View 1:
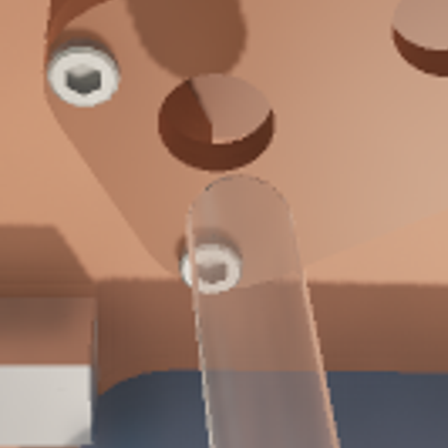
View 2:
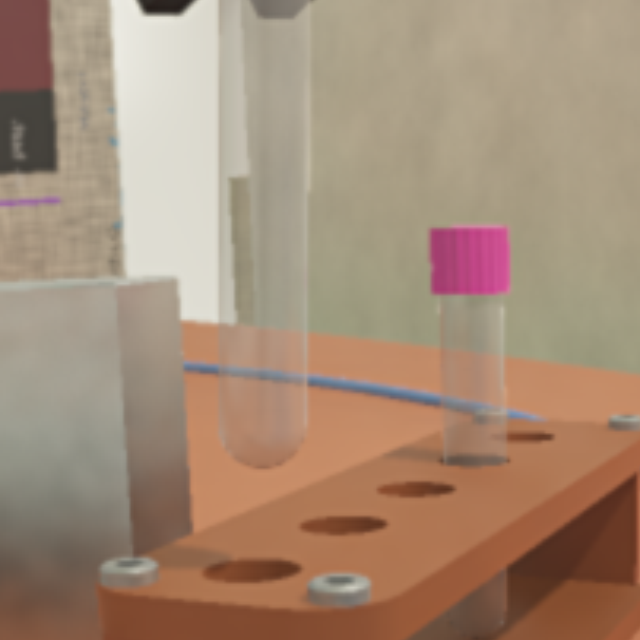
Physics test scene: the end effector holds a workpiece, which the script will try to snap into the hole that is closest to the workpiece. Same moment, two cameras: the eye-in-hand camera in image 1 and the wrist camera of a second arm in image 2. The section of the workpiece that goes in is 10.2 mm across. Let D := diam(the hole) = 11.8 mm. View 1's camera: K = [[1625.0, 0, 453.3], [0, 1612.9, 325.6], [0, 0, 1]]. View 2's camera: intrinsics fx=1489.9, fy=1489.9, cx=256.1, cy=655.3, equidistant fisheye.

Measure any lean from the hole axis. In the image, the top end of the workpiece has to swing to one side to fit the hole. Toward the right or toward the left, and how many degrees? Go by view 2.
Toward the left, 2.9°
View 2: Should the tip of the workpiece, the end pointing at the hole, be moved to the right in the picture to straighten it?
Yes
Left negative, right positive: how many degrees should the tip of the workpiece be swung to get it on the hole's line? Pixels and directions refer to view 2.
2.9°
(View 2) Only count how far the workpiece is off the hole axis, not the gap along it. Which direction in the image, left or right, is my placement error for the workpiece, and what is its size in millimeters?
Right, 1.8 mm
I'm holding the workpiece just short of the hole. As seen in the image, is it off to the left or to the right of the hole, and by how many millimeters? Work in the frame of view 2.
To the right, 1.8 mm
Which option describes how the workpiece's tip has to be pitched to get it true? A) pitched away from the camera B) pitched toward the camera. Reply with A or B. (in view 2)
A
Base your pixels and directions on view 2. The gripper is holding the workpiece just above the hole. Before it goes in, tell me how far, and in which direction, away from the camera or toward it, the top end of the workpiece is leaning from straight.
2.5 degrees, away from the camera
